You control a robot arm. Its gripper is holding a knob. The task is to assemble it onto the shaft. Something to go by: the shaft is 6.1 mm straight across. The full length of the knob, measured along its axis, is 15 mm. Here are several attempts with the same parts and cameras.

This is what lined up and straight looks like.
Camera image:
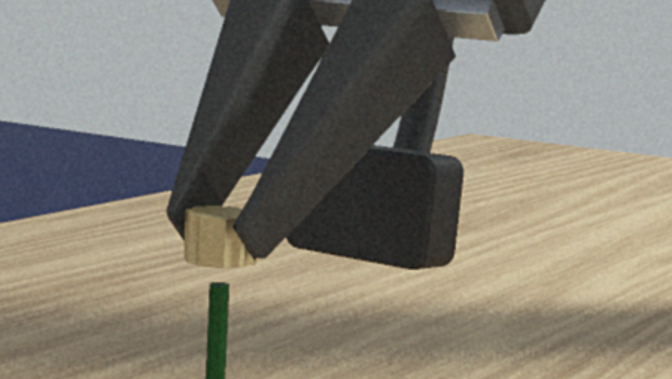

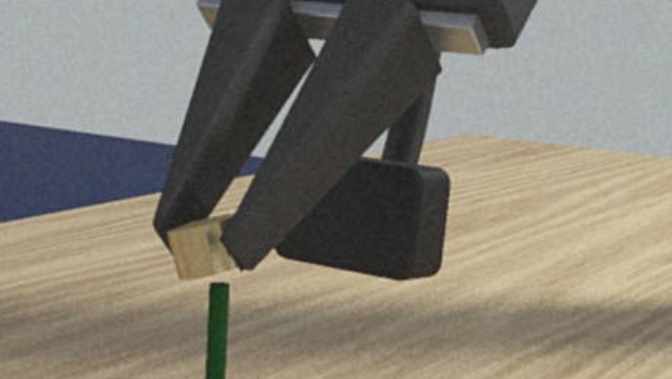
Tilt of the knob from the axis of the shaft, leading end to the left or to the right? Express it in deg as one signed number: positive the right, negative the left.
+17
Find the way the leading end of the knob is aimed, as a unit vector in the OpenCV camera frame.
[0.25, 0.96, 0.11]

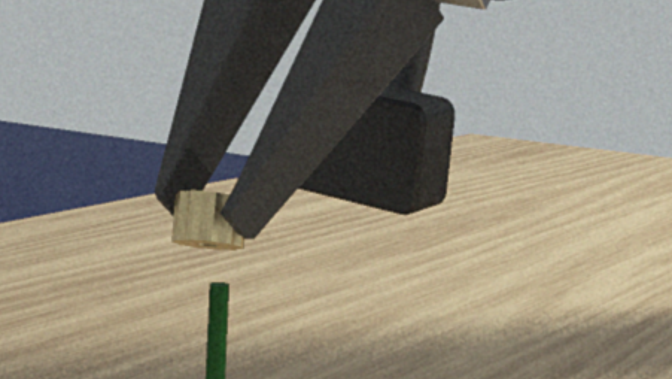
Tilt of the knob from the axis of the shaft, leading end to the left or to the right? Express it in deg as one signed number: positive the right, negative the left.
-3
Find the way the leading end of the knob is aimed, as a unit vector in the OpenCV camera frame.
[-0.09, 0.99, -0.15]

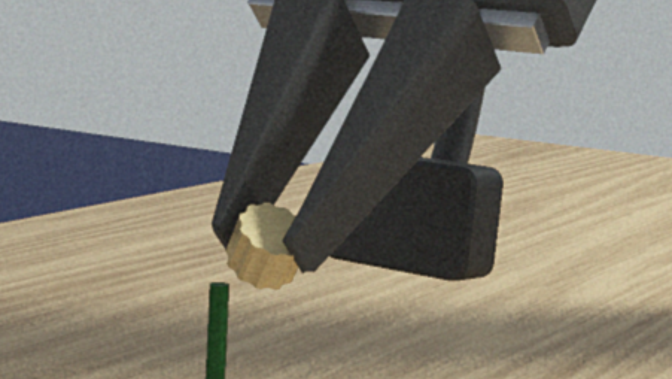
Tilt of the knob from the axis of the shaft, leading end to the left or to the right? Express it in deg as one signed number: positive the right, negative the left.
-15
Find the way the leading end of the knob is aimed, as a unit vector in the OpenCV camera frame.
[-0.31, 0.71, 0.63]

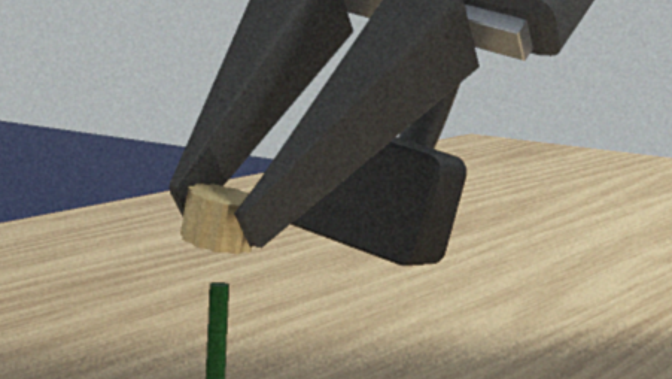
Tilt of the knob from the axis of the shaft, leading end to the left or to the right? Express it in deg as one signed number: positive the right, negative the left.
-8
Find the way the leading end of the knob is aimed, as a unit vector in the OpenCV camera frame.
[-0.19, 0.95, 0.23]

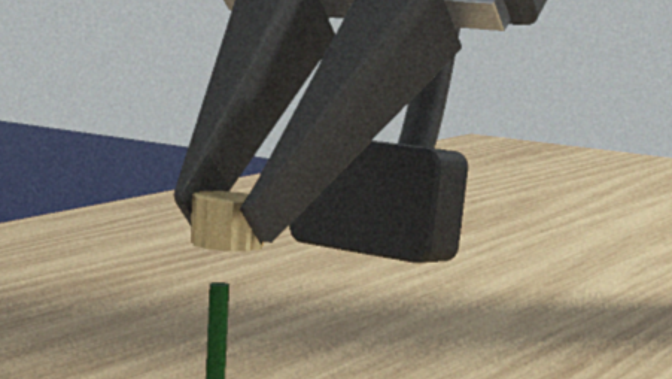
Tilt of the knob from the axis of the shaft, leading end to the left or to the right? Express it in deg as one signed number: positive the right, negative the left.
-1
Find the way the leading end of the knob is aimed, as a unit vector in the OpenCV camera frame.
[-0.06, 0.99, 0.15]

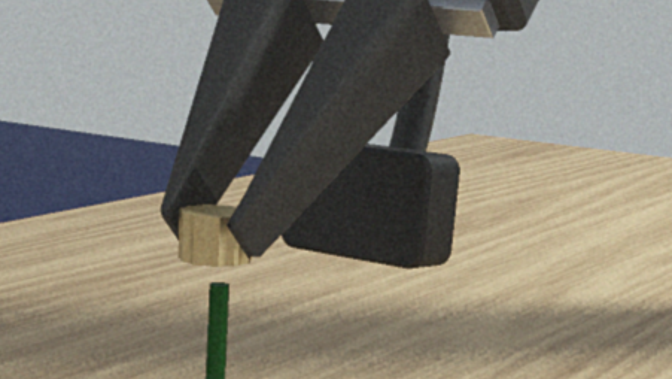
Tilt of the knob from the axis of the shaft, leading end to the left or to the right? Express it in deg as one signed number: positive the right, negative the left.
+1
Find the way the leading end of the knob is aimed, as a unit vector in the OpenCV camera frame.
[-0.04, 0.99, 0.17]
